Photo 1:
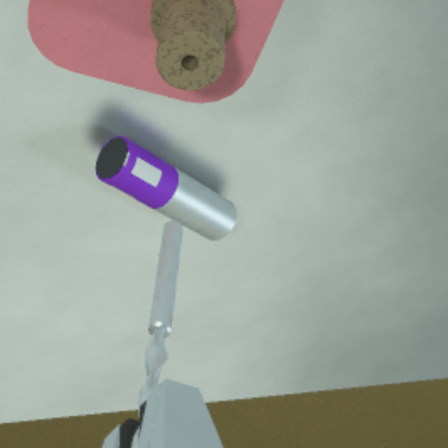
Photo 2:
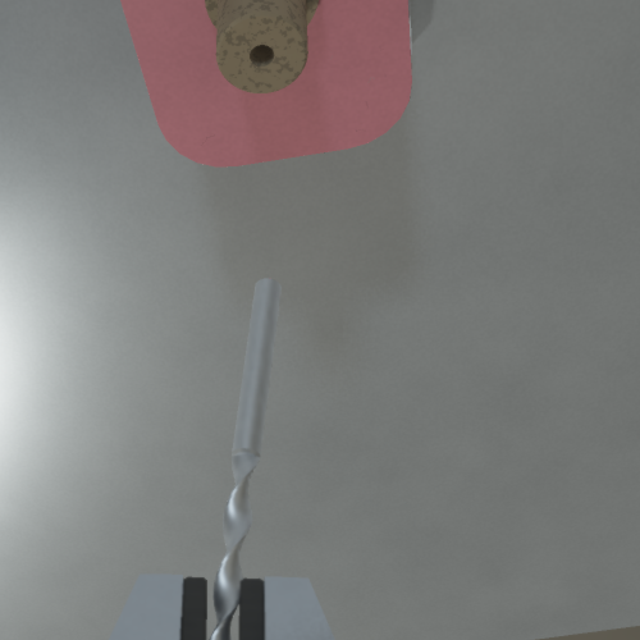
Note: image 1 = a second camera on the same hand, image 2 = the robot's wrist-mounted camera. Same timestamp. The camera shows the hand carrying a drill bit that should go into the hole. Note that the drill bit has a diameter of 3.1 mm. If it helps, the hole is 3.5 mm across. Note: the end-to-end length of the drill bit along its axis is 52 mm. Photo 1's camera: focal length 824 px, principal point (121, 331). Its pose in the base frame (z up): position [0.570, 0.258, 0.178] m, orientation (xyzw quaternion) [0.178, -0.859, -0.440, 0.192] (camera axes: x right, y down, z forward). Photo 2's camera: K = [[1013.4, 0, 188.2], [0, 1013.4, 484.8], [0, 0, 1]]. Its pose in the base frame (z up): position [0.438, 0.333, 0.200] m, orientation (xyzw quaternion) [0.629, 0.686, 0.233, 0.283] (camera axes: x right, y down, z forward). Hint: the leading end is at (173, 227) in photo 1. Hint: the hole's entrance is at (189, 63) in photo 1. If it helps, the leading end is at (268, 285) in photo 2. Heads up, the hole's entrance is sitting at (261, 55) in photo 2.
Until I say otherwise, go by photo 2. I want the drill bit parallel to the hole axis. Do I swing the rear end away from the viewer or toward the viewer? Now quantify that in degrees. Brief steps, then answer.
If it were straight, the drill bit would be seen about 47° from end-on
It's seen about 52° from end-on
Its rear end leans 52 - 47 = 5° away from the viewer, so its leading end points toward the viewer
Answer: Toward, 5 degrees
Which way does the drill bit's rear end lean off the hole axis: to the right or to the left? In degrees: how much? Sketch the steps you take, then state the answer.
Leading end at (268, 285)
30 mm back along its center line: (238, 511)
If it were straight, that would be at (270, 500)
The difference has a component of 31.6 px to the left
At about 9.59 px/mm, that's 31.6 / 9.59 = 3.3 mm
Its rear end leans asin(3.3 / 30) = 6° that way, so its leading end points to the right
Answer: Left, 6 degrees
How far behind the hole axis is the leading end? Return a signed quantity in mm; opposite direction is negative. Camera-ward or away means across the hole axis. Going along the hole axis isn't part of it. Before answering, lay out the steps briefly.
Photo 2: leading end at (268, 285), hole at (261, 55)
Photo 1: leading end at (173, 227), hole at (189, 63)
Let g be the gap along the axis, d the offset away from photo 2's camera, and s the offset to the right in photo 2
s ≈ 0.7 mm
In photo 2 it looks 25.1 mm out along the axis: 0.57 g + 0.82 d = 25.1
In photo 1 it looks 24.9 mm out along the axis: 0.57 g - 0.33 d + 0.75 s = 24.9
Solving: g = 43.1 mm, d = 0.6 mm
Answer: 0.6
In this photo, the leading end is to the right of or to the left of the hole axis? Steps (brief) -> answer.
Leading end at (268, 285), hole at (261, 55)
Gap along the axis ≈ 42.9 mm
Pushed straight in, it lands at (266, 60)
Its miss has a component of 4.9 px to the right
Scale that way ≈ 7.11 px/mm
Offset = 4.9 / 7.11 = 0.7 mm
Answer: Right
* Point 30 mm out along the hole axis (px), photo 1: (182, 170)
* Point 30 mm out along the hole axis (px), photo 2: (262, 204)
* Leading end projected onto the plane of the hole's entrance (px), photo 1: (185, 64)
